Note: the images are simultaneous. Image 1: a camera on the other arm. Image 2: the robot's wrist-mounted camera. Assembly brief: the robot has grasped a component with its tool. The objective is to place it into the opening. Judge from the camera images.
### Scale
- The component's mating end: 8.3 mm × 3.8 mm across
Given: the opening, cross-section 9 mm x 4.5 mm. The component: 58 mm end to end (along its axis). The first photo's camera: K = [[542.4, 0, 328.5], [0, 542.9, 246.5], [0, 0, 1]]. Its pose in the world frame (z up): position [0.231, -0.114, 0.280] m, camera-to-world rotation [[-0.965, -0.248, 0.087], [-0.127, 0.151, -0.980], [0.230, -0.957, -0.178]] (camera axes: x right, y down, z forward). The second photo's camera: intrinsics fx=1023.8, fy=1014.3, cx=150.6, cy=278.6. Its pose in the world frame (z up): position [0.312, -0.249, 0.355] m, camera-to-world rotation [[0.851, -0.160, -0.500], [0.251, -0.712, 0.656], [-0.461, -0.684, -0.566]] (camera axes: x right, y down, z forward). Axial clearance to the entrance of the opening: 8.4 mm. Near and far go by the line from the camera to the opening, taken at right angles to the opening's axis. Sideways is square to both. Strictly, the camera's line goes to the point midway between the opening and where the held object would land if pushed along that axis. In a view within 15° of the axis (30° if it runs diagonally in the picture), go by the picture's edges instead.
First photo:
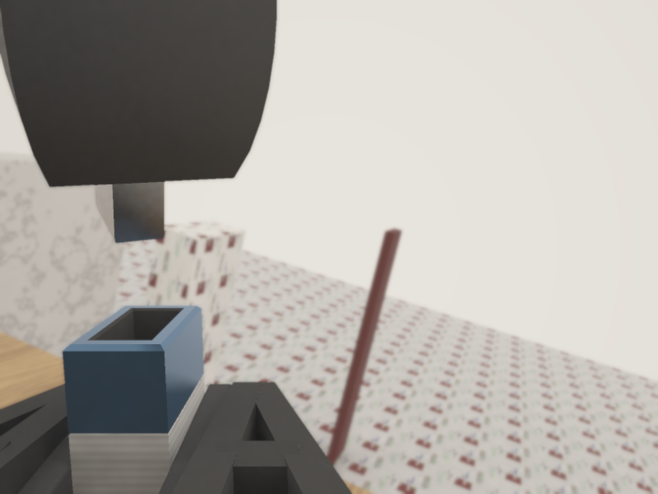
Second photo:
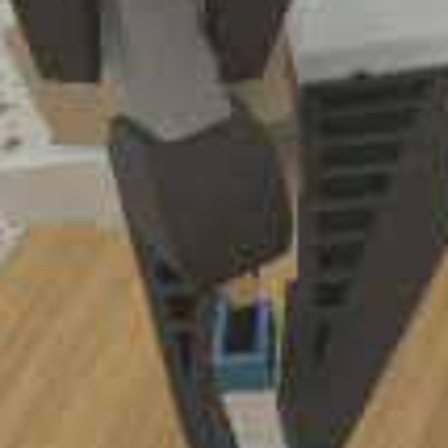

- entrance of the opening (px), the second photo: [240, 328]
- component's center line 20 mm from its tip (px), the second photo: [190, 162]
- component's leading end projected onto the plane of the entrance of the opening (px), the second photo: [247, 334]
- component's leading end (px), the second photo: [235, 293]

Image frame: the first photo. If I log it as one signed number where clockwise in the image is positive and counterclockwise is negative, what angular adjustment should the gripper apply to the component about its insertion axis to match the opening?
32°

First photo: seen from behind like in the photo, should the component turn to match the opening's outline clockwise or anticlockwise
clockwise

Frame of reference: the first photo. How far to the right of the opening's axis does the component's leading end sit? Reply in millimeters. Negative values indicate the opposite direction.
-0.5

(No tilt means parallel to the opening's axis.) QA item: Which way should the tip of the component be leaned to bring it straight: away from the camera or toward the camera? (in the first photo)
The tip should be leaned 16° toward the camera.

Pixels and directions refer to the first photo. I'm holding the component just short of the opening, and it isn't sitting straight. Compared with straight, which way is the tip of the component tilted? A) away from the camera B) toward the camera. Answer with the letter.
A
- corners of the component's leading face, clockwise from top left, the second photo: [213, 288], [236, 277], [259, 298], [235, 309]
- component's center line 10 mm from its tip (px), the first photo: [124, 104]
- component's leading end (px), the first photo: [128, 223]

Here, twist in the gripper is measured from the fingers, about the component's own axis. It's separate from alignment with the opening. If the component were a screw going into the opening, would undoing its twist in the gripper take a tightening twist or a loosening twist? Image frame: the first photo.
It would take a tightening twist of 19 degrees.
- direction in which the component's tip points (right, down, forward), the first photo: [-0.12, 0.91, 0.39]

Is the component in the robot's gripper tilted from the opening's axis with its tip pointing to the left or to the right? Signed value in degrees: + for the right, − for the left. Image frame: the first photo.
-1
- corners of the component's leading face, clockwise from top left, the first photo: [97, 209], [139, 206], [162, 238], [115, 243]

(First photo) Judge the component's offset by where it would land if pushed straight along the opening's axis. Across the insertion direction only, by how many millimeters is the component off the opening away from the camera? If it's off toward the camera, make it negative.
+1.5 mm

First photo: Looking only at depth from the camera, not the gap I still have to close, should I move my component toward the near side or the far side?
Toward the near side.
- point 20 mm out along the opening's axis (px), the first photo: [127, 80]
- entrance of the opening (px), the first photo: [140, 322]
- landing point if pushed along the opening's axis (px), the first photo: [133, 318]
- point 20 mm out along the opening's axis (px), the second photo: [210, 225]

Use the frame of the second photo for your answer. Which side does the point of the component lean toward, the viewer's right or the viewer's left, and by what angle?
The viewer's right, 3°

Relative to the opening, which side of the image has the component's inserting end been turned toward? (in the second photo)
Right
